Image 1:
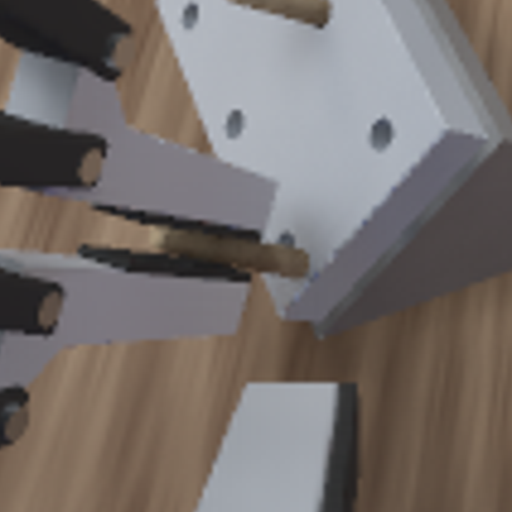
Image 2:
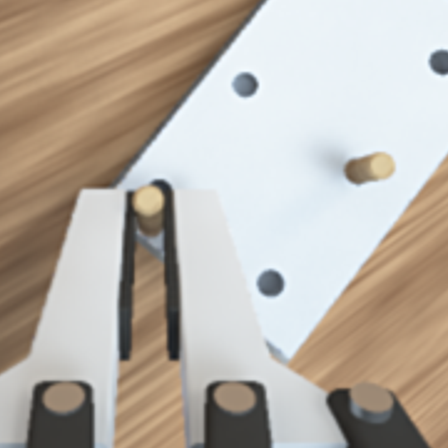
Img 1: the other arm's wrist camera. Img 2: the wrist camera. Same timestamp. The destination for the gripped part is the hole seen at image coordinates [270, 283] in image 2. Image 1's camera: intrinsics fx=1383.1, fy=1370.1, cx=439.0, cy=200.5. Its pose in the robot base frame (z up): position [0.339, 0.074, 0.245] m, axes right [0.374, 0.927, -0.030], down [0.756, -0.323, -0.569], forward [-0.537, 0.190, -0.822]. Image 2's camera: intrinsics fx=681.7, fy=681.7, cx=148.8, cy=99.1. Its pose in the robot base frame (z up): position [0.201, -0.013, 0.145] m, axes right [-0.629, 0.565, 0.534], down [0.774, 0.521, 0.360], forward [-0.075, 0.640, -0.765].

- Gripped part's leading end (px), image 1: (303,265)
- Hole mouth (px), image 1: (381,135)
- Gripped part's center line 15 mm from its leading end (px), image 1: (225,248)
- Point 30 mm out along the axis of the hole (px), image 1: (232,103)
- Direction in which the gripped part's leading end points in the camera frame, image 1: [0.82, 0.21, 0.53]
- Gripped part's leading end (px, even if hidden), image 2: (150,225)
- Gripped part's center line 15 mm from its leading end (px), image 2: (149,212)
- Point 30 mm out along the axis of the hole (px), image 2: (288,303)
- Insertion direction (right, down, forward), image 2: [0.08, 0.16, 0.98]
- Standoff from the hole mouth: 0.5 mm
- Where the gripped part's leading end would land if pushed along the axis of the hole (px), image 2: (151,225)
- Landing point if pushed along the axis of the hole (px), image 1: (306,265)
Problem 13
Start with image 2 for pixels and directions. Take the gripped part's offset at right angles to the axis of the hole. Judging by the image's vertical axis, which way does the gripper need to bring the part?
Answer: Down
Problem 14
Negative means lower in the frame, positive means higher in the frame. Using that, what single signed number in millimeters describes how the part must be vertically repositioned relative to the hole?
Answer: -11.9 mm
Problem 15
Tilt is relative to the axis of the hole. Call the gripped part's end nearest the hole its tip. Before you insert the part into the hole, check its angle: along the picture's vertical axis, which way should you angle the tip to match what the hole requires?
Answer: Up
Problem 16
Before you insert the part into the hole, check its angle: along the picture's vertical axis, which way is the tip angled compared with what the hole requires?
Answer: Down
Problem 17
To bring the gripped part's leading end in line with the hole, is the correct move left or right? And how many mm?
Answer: 25.1 mm right
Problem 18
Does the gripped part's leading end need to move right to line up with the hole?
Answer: Yes
